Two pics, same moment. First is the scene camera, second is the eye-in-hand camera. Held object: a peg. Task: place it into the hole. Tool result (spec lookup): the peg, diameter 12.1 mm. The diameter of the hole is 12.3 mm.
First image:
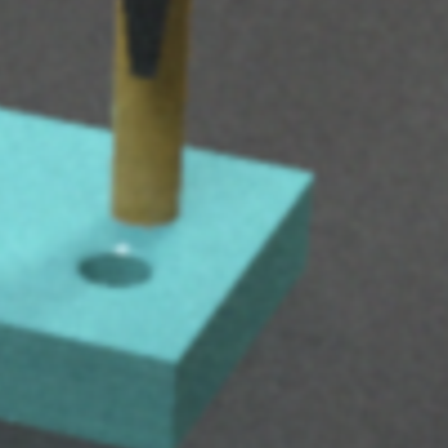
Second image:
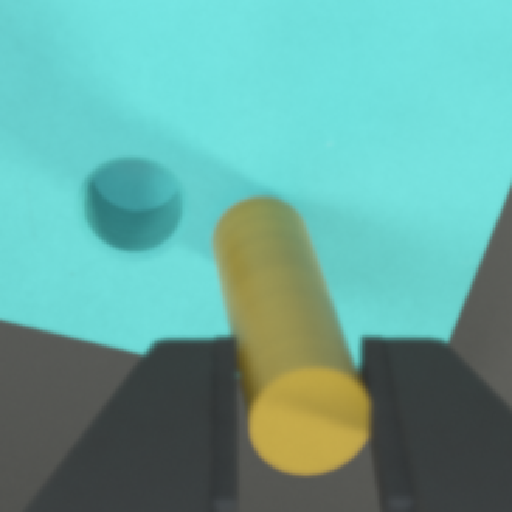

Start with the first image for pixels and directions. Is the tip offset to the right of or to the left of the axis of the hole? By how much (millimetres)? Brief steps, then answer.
Tip at (145, 212), hole at (116, 266)
Gap along the axis ≈ 1.9 mm
Pushed straight in, it lands at (144, 222)
Its miss has a component of 26.5 px right
Scale that way ≈ 6.08 px/mm
Offset = 26.5 / 6.08 = 4.4 mm
So: Right, 4.4 mm

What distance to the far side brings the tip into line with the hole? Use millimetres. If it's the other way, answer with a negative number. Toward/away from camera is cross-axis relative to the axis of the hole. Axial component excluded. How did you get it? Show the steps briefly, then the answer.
The first image: tip at (145, 212), hole at (116, 266)
The second image: tip at (260, 241), hole at (132, 209)
Let g be the gap along the axis, d the offset away from the first image's camera, and s the offset to the right in the first image
s ≈ 4.4 mm
In the first image it looks 9.3 mm out along the axis: 0.87 g + 0.49 d = 9.3
In the second image it looks 16.1 mm across the axis (right is positive): 0.98 d + 0.18 s = 16.1
Solving: g = 1.9 mm, d = 15.6 mm
So: -15.6

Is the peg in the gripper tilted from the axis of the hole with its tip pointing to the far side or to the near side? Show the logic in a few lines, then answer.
If it were straight, the peg would be seen about 61° from end-on
It's seen about 66° from end-on
Its back end leans 66 - 61 = 5° to the far side, so its tip points to the near side
So: Near side
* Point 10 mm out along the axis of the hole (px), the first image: (118, 213)
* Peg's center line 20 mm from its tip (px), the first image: (150, 102)
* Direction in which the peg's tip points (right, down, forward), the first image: [-0.01, 0.92, 0.39]
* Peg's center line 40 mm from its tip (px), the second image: (304, 400)
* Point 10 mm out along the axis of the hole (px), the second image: (129, 242)
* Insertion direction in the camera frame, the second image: [-0.04, -0.46, 0.89]
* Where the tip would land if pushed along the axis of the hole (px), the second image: (259, 235)
